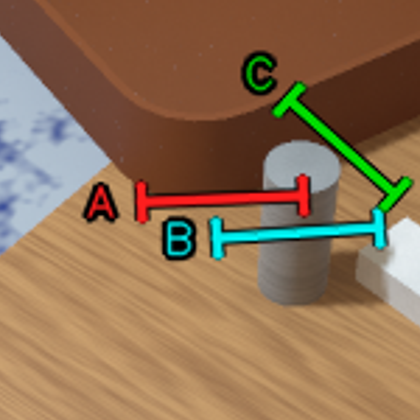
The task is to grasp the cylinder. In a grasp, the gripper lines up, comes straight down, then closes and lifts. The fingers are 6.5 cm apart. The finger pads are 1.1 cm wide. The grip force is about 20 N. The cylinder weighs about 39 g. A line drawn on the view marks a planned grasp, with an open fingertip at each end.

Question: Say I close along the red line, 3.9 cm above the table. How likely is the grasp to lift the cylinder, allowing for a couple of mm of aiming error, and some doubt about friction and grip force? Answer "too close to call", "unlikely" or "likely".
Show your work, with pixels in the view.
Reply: Open fingertips: (141, 202) and (303, 195)
Way in: a finger hits the cylinder at (307, 142).
Answer: unlikely
